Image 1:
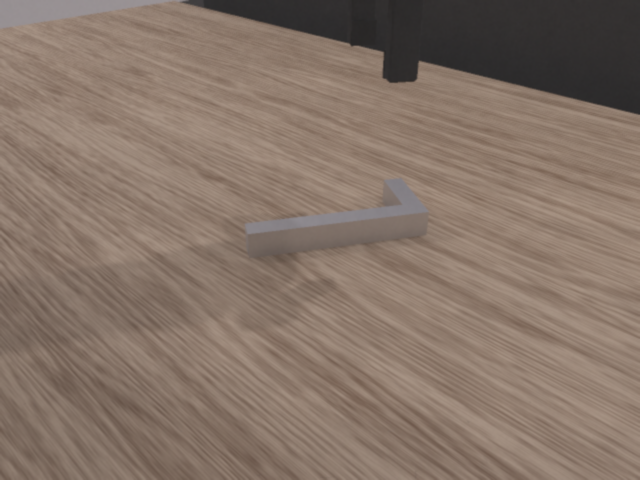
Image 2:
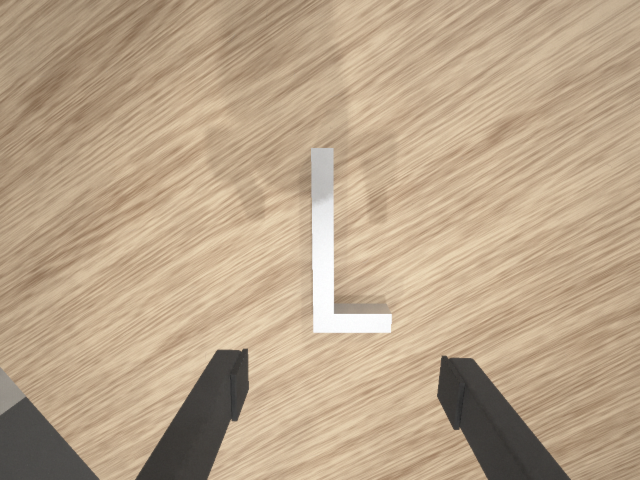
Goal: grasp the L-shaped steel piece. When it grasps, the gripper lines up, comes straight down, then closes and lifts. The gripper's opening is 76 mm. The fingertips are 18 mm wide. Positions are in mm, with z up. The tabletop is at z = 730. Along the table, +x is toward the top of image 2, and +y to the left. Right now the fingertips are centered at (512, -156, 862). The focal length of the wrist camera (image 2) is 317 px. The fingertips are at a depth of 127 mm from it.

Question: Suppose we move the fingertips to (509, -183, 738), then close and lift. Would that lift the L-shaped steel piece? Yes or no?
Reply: No

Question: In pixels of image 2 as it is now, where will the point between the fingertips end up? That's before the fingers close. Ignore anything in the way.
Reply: (369, 281)

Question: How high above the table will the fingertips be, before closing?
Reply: 8 mm

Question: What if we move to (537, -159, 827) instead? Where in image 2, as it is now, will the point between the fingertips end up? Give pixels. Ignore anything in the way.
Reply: (346, 284)

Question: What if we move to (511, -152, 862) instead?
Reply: (334, 376)

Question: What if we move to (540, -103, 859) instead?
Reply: (210, 303)

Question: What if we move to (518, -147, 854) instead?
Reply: (320, 349)
